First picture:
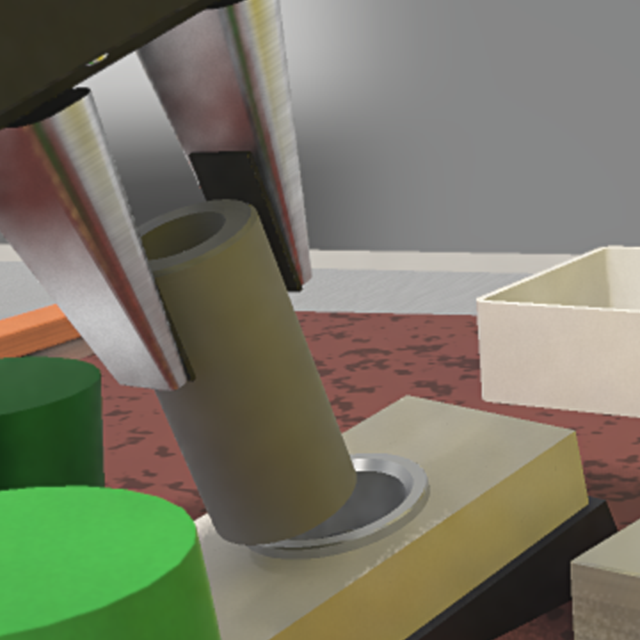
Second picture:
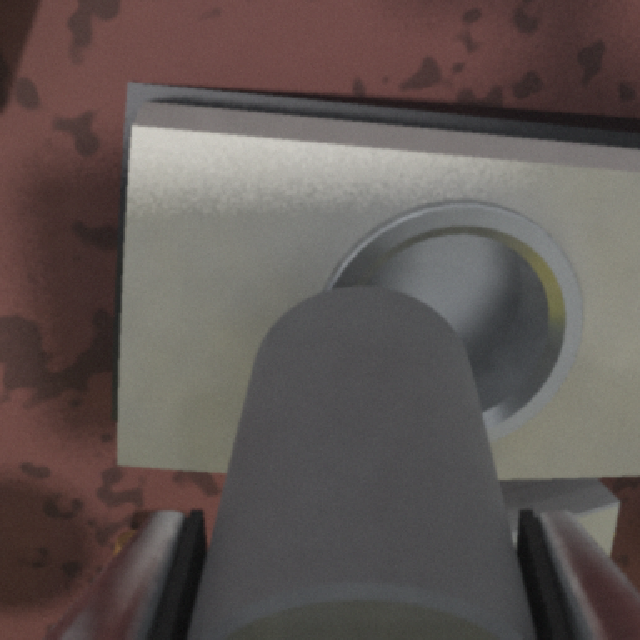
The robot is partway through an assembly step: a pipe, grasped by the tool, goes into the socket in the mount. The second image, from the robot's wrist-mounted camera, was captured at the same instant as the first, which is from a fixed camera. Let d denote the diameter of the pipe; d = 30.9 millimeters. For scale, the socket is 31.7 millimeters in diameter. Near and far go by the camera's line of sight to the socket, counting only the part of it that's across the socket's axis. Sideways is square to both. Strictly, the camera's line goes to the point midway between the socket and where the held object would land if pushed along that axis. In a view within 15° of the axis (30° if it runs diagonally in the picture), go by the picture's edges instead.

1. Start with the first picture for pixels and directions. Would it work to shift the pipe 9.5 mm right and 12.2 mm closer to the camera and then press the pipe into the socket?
Not yet. That move goes the wrong way. Tilt the pipe's rear end 6 degrees right and 5 degrees farther from the camera, pivoting on its tip. Shift the pipe 9.5 mm right and 12.2 mm farther from the camera. Then guide it straight in.
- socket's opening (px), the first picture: (332, 497)
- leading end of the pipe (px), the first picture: (285, 497)
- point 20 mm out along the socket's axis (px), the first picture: (311, 414)
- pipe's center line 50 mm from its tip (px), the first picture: (199, 287)
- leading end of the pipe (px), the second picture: (361, 387)
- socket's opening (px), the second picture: (454, 338)
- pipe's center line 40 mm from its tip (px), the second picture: (361, 568)
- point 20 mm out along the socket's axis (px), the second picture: (490, 401)
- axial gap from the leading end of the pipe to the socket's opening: 8.6 mm
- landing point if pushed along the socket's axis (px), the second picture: (353, 360)
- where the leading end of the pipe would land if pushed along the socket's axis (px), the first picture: (294, 534)
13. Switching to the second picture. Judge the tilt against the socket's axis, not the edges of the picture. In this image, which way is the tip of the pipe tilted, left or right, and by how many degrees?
Right, 8 degrees
